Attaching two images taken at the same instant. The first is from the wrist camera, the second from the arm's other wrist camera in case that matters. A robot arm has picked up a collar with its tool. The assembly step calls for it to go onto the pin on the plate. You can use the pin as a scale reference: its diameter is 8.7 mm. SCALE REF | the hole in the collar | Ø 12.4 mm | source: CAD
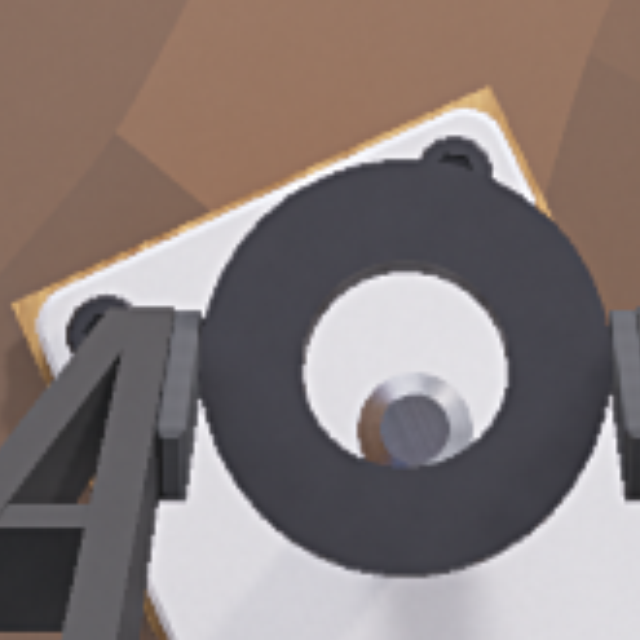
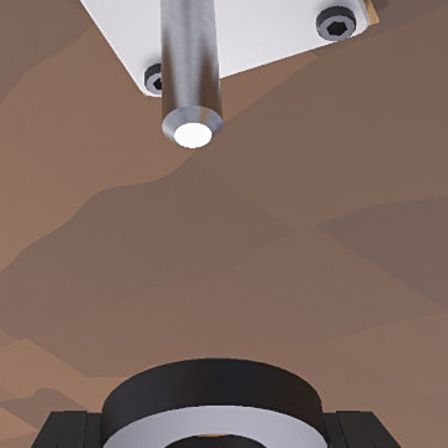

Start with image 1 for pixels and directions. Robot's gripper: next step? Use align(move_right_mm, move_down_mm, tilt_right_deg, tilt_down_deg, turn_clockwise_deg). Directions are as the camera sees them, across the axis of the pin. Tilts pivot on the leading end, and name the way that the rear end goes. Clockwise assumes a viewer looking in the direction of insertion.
align(0.7, -0.3, 0, 0, 0)
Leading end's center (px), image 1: (405, 373)
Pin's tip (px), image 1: (415, 428)
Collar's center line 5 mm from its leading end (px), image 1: (405, 363)
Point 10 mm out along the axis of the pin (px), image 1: (415, 415)
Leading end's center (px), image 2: (211, 411)
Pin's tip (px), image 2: (192, 135)
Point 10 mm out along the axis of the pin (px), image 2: (195, 191)
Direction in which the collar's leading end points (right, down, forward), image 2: [-0.01, -0.72, 0.70]
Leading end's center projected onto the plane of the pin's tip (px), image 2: (197, 133)
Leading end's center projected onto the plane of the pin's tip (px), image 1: (405, 433)
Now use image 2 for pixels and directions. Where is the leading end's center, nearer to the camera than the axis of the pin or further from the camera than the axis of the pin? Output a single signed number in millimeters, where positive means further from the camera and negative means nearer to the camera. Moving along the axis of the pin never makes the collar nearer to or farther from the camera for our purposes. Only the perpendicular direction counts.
-0.3
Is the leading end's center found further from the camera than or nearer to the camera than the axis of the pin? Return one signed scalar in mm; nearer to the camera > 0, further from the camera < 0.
0.3
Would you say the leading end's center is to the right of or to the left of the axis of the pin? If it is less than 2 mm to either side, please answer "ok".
ok
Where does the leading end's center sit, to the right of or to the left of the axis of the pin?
Right
